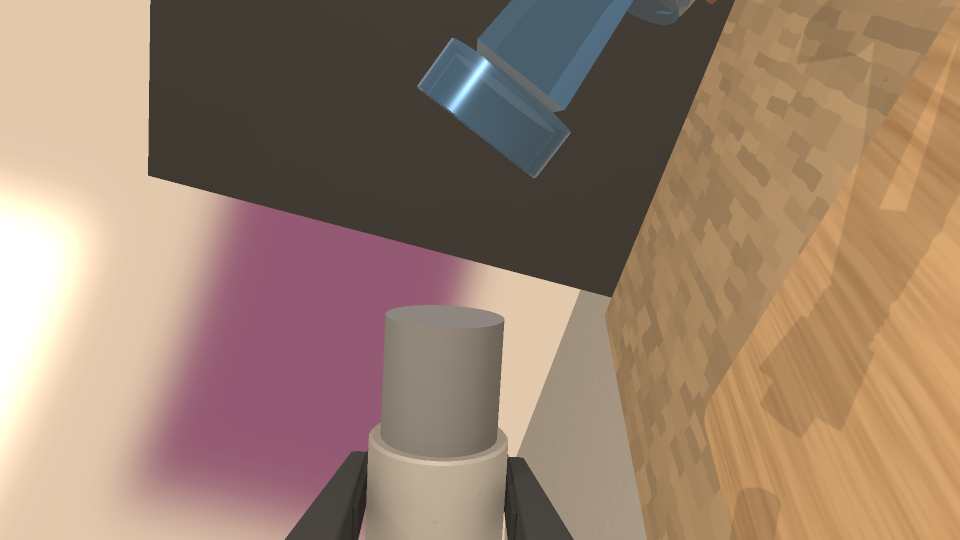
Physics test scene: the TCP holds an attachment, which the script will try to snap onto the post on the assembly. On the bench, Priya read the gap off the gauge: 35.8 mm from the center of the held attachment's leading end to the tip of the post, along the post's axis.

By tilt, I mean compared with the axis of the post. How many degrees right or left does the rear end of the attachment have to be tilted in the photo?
34° left.
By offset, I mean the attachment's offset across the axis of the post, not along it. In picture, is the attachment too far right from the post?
Yes
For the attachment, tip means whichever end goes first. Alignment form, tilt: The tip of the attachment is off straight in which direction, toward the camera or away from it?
The tip is off straight by 6° away from the camera.
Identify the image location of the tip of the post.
x=445, y=315
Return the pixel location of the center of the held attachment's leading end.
x=476, y=133
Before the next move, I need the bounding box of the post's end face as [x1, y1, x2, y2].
[385, 305, 504, 328]
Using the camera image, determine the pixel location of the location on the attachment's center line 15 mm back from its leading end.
x=524, y=69
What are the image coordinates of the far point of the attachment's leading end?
x=478, y=135
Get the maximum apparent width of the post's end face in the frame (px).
119
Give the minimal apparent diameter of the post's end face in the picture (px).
23
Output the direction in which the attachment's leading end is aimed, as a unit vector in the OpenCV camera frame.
[-0.61, 0.78, 0.16]
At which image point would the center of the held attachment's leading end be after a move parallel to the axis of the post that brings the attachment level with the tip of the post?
x=466, y=316
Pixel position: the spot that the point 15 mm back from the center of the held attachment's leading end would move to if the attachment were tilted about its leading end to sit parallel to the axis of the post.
x=480, y=53
